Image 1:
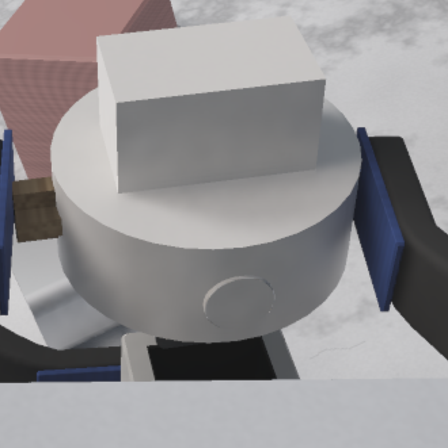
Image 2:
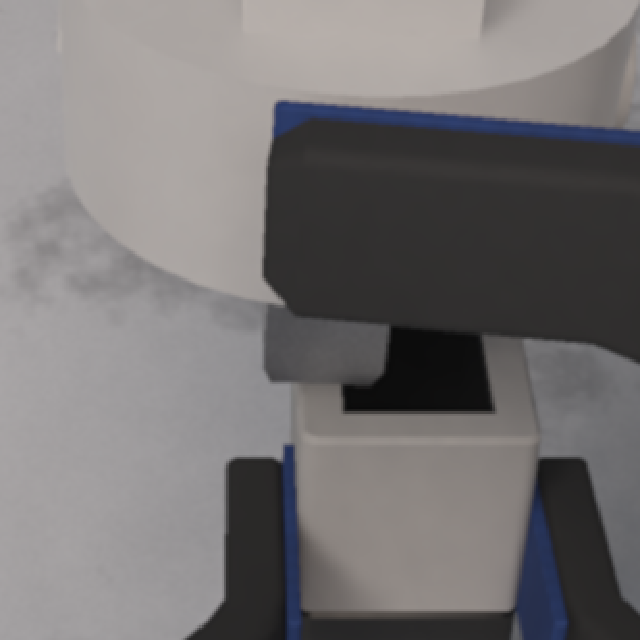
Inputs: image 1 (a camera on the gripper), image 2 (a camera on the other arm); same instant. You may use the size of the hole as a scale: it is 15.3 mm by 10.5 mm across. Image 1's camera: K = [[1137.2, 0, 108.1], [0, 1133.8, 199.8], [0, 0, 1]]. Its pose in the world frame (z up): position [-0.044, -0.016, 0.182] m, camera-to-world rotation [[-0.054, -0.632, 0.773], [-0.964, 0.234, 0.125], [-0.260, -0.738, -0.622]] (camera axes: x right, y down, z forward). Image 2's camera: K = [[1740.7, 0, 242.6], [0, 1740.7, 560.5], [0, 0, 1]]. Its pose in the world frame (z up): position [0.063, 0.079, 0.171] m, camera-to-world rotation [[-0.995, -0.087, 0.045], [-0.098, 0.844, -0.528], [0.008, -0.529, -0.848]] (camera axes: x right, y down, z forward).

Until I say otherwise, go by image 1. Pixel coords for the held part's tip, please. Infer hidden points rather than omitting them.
(198, 323)
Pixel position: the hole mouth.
(212, 369)
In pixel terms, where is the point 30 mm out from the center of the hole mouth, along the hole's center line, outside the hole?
(228, 187)
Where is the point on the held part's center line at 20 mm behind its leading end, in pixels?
(202, 212)
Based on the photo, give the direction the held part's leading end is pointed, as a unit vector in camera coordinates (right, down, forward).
[0.03, 0.77, 0.64]
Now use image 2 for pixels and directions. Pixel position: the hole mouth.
(411, 349)
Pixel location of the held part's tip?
(317, 336)
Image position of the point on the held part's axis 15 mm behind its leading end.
(332, 160)
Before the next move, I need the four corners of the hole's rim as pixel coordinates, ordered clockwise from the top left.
(337, 292), (470, 292), (491, 411), (346, 411)
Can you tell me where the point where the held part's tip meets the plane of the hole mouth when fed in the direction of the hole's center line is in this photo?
(316, 353)
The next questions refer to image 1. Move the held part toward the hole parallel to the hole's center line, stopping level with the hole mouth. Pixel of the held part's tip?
(197, 332)
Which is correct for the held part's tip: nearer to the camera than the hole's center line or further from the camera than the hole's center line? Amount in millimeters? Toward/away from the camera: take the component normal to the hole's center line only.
7 mm further
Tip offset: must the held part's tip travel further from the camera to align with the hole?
no
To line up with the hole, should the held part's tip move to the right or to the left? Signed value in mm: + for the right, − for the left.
2
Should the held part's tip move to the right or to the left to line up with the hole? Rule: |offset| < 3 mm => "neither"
neither
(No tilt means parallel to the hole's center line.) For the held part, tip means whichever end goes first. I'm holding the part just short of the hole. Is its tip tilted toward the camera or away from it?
Away from the camera.
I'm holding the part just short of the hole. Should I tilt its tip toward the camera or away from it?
Toward the camera.
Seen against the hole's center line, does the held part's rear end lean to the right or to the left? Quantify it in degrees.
1° left
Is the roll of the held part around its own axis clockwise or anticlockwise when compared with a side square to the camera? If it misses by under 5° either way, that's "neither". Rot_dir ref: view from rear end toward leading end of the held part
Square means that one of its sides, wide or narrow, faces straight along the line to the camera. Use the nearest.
anticlockwise
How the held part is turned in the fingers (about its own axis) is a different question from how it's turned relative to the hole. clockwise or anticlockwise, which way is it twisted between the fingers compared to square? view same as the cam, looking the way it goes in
anticlockwise
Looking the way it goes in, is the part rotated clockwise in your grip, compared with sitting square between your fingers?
No
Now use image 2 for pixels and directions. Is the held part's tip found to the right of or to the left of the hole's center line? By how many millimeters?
7 mm left
